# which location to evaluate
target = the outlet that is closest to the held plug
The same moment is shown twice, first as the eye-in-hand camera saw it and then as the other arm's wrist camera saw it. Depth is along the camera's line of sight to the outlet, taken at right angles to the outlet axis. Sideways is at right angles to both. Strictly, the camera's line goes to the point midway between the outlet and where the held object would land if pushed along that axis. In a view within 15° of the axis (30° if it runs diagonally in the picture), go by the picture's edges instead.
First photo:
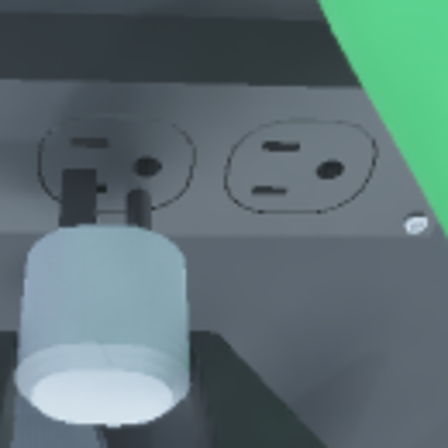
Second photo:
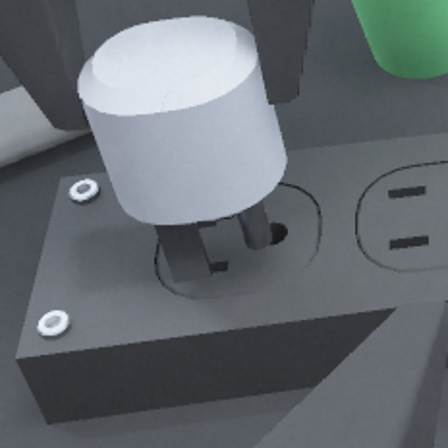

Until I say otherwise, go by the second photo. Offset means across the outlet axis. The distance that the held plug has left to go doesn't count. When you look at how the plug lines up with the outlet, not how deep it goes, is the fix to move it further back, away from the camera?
Yes
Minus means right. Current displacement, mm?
3 mm
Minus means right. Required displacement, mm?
-3 mm
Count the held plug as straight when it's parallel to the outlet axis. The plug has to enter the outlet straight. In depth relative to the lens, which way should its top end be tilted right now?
Toward the lens
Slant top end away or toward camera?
toward
